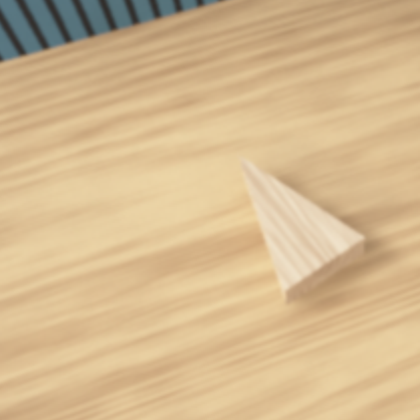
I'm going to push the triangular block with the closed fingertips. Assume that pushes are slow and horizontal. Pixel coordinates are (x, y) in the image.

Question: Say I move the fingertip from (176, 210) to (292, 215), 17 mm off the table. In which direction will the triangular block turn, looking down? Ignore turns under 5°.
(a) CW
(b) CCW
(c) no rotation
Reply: a
